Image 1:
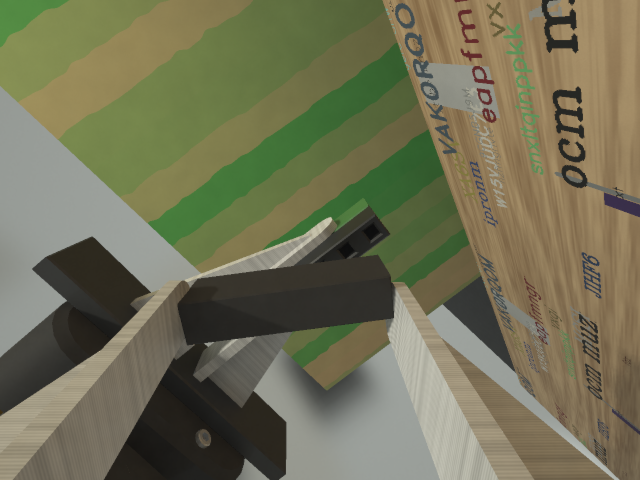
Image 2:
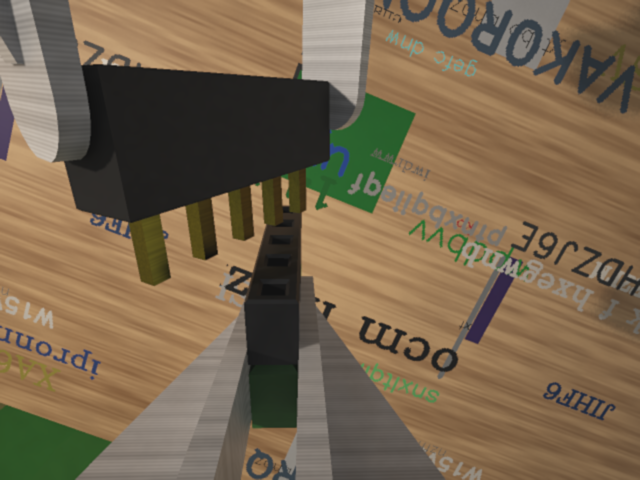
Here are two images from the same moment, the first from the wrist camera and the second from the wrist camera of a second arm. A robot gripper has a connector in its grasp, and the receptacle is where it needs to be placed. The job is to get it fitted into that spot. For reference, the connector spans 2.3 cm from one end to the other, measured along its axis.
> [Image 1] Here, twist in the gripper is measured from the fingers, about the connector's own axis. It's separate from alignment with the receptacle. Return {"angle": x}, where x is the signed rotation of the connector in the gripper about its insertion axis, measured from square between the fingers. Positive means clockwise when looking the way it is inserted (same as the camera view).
{"angle": -9}

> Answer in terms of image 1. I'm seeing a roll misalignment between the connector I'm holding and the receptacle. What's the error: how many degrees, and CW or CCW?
31° CW

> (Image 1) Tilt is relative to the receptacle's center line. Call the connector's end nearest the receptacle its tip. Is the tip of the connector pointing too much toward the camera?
No

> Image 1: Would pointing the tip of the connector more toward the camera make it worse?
No

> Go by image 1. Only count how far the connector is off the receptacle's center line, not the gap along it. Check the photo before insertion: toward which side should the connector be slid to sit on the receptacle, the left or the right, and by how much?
The right, 8 mm

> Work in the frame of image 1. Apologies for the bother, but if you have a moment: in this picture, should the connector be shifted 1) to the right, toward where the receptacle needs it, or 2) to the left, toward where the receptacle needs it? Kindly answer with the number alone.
1
